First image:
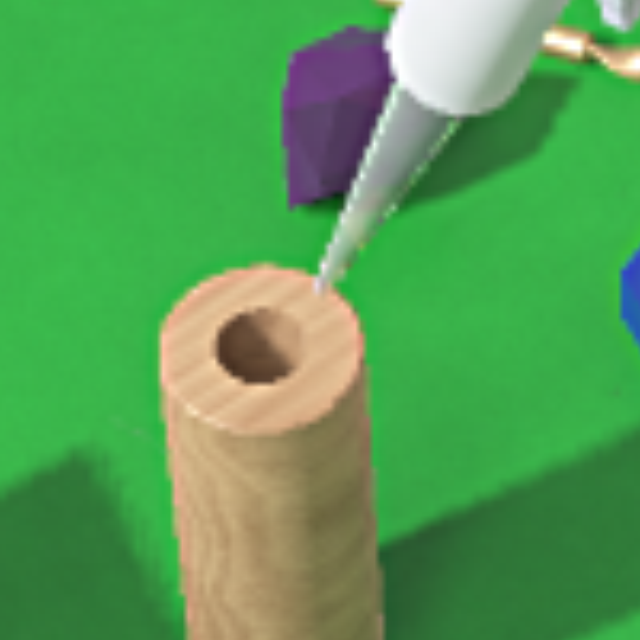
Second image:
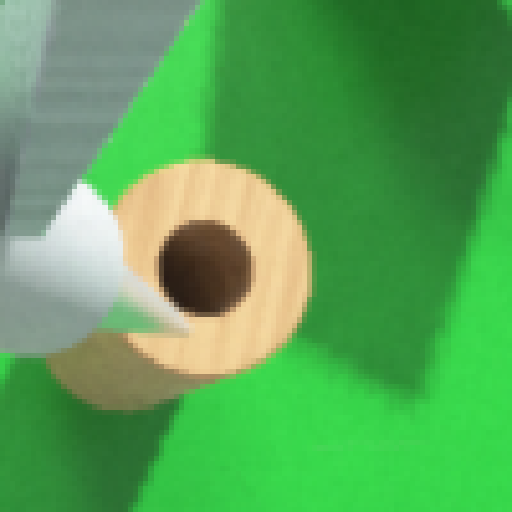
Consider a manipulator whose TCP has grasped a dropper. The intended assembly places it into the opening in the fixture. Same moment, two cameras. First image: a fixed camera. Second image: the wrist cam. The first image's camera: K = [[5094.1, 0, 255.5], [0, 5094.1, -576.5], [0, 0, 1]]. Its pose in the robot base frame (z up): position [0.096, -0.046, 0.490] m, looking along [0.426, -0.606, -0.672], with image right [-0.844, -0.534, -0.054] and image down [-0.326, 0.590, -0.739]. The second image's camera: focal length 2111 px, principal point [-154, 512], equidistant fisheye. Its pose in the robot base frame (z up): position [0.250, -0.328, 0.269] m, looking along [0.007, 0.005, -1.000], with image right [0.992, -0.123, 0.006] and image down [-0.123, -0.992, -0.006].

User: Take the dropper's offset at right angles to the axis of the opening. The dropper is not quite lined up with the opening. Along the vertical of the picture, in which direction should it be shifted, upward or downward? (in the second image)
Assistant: Upward

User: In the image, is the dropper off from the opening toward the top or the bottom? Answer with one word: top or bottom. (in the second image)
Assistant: bottom

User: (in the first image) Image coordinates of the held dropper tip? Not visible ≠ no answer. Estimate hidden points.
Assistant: [321, 290]

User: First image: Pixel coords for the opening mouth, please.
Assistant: [261, 346]

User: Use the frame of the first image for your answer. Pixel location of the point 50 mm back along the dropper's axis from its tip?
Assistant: [444, 71]

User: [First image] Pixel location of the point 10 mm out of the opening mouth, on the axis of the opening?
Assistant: [256, 285]

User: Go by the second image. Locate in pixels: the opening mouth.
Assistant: [205, 268]

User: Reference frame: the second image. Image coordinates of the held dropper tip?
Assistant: [184, 330]

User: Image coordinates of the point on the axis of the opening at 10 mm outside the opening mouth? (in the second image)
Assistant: [224, 255]

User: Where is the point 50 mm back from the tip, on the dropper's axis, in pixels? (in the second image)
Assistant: [47, 269]

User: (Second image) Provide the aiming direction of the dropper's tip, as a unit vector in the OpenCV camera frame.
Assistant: [0.35, 0.00, 0.94]

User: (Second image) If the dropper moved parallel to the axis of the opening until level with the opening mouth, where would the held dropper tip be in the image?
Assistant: [175, 334]

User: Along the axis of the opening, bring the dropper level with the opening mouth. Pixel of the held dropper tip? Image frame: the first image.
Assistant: [323, 319]
